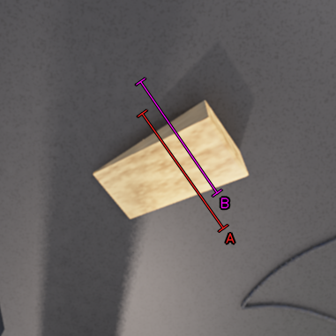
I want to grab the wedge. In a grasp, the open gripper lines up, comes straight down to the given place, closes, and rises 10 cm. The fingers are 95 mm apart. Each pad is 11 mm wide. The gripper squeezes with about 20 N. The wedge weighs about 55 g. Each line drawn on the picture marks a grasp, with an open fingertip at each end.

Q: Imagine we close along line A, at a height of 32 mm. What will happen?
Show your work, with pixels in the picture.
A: Open fingertips: (142, 113) and (223, 228)
Way in: clear.
Between the pads: nothing. They close 3 mm short of it.
Answer: The fingers miss it, and close on air.
